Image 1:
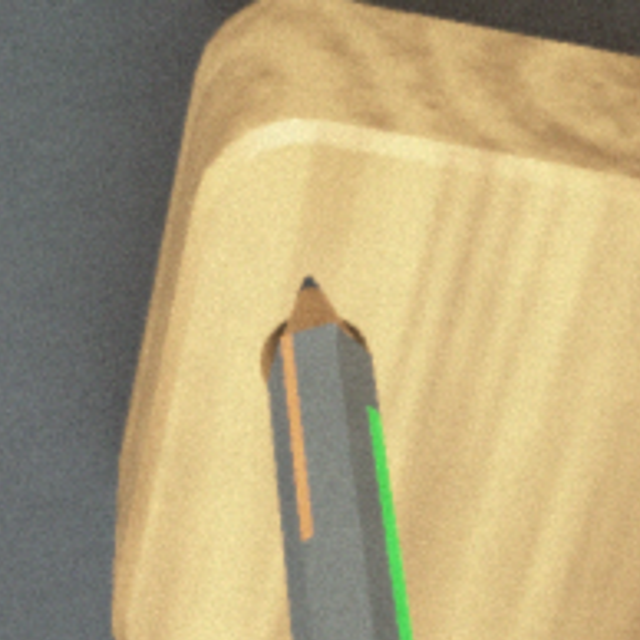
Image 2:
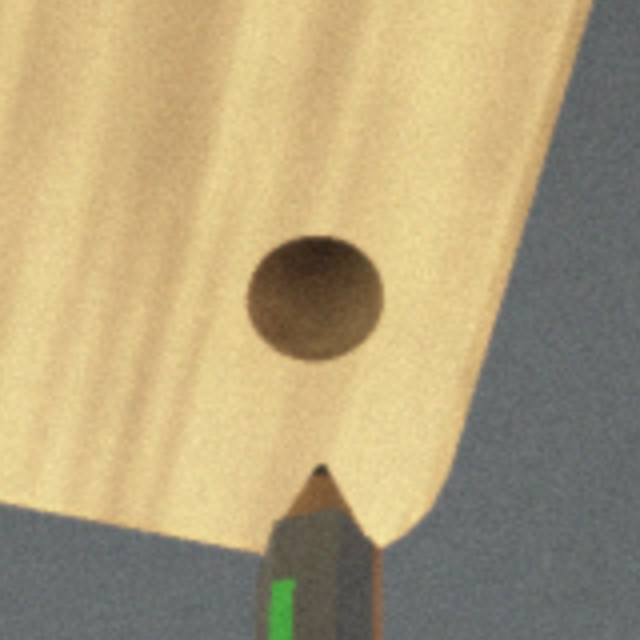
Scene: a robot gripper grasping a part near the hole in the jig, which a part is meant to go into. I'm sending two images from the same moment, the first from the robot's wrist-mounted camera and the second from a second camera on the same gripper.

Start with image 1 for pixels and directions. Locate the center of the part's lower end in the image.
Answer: (308,280)
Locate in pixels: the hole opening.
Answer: (315,363)
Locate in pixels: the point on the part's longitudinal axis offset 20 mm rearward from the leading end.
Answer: (327,436)
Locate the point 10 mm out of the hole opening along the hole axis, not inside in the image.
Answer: (319,433)
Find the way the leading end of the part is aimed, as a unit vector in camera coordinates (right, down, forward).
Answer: [-0.06, -0.65, 0.75]
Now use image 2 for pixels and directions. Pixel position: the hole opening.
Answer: (315,299)
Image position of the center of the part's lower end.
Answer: (321,469)
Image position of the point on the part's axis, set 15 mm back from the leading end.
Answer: (318,589)
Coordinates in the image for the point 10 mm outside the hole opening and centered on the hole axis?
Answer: (319,379)
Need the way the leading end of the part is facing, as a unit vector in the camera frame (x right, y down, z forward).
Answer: [0.06, -0.58, 0.82]
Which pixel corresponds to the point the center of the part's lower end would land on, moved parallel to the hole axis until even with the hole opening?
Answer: (319,434)
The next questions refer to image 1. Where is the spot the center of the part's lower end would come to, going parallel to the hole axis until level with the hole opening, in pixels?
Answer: (307,251)
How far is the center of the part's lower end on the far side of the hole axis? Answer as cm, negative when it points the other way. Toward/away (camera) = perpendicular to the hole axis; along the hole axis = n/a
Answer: -0.9
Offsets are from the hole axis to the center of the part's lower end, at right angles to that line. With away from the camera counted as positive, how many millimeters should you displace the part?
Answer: 9 mm
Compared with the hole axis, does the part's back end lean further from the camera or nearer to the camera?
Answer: Further
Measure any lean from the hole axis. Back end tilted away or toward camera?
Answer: away
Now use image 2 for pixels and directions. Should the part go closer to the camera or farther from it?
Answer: Closer
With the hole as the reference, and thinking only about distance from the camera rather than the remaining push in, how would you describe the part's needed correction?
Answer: Closer to the camera
